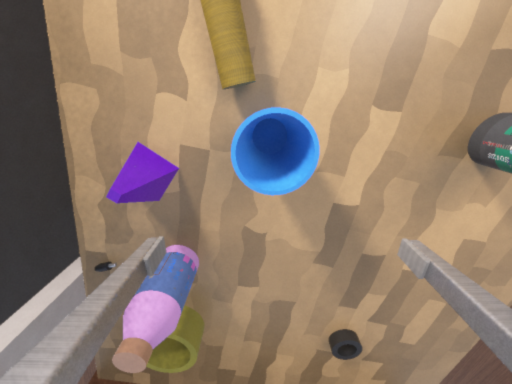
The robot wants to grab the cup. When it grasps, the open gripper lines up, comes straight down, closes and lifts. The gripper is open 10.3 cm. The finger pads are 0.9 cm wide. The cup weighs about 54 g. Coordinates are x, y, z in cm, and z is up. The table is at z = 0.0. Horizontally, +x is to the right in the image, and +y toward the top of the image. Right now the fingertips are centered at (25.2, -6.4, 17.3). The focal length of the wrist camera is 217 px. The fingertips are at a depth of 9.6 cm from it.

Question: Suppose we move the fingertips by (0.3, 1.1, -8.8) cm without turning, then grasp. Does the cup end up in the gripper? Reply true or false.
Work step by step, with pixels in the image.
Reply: Open fingertips: (211, 165) and (340, 165)
Their height above the table: 8.5 cm
Way in: clear.
The fingers overlap it by 0.8 cm from their tips.
Width at the pads: 6.3 cm
Once gripped, the pads press on it about 10° from head-on.
Weight: about 54 g
Center of mass: (271, 143), 1.1 cm horizontally from the middle of where it's gripped
The pads can hold that.
Answer: true
